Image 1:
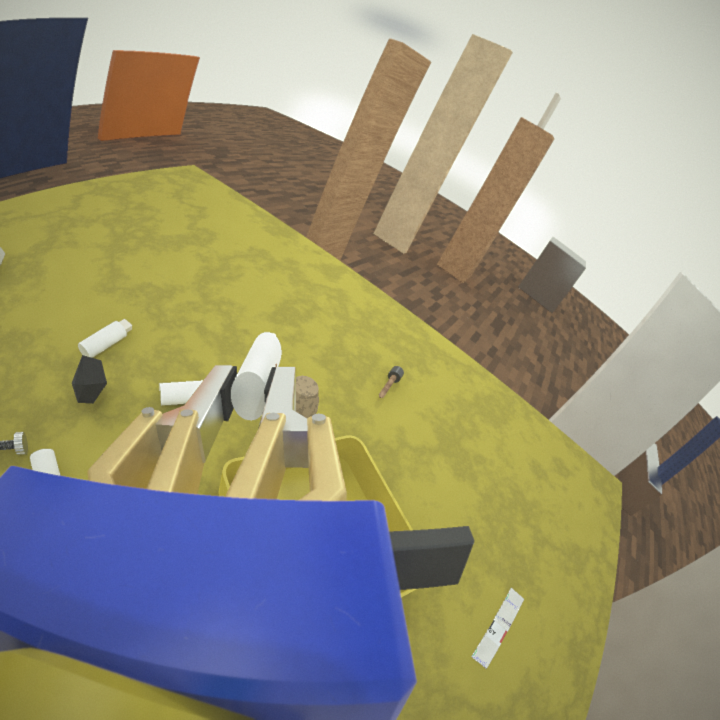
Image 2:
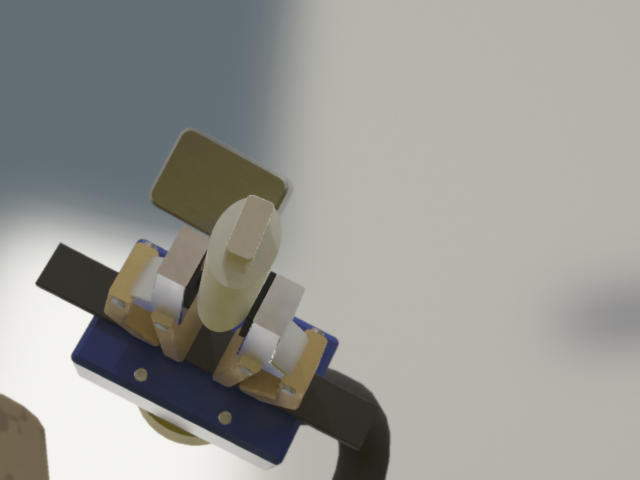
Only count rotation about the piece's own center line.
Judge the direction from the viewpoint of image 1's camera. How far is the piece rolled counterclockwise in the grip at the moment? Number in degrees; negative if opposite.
-5
